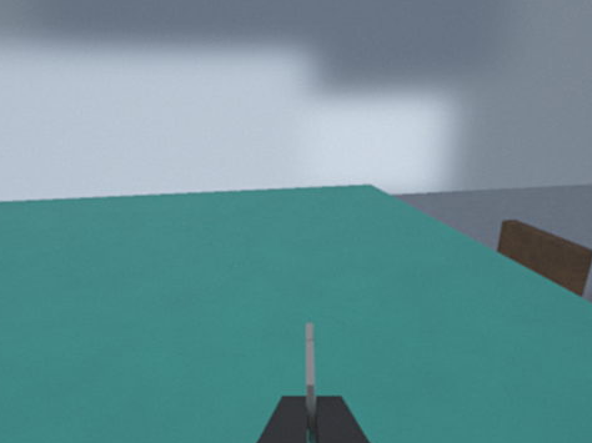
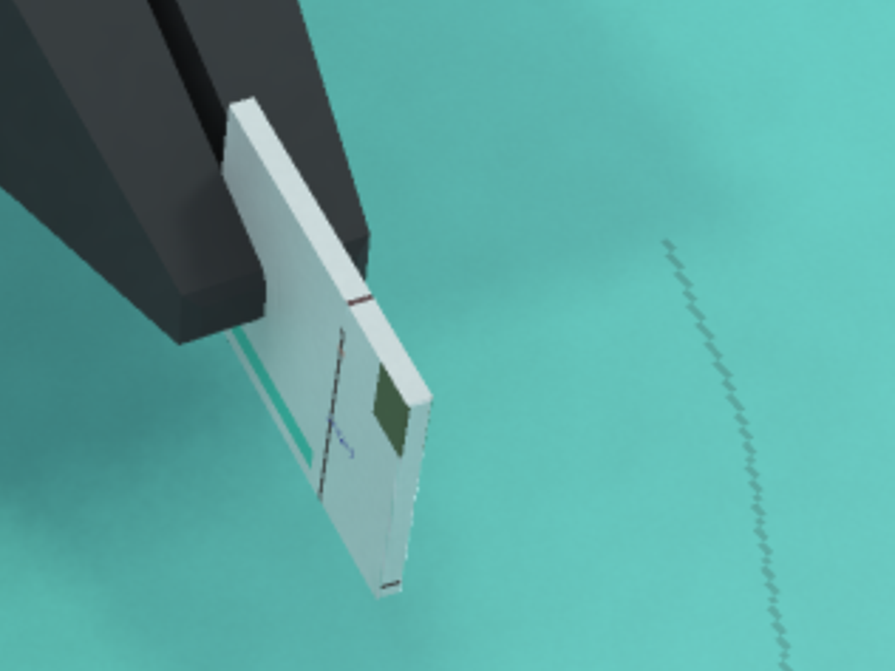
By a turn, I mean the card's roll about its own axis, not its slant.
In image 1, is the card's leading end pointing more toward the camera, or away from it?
Away
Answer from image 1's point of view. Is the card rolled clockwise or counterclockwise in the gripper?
Counterclockwise
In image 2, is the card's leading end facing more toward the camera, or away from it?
Toward
